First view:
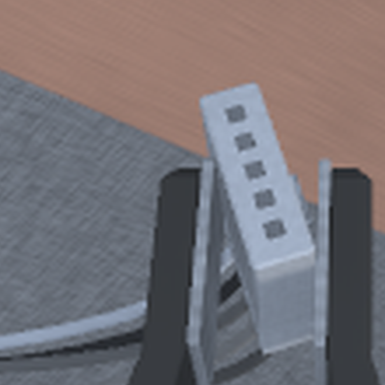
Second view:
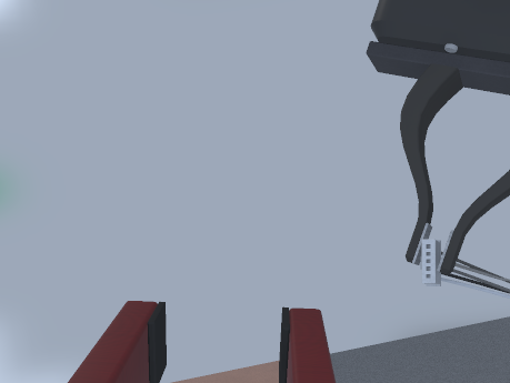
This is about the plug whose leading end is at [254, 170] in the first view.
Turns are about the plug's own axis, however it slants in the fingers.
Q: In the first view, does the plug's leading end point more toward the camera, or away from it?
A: toward
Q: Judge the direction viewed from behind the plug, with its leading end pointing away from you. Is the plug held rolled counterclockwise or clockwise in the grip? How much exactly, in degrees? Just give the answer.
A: clockwise, 19°
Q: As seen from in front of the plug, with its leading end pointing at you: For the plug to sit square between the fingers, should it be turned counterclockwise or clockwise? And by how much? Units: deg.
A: clockwise, 19°
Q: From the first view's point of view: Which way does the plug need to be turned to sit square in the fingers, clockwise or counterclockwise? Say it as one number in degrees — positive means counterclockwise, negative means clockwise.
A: -19
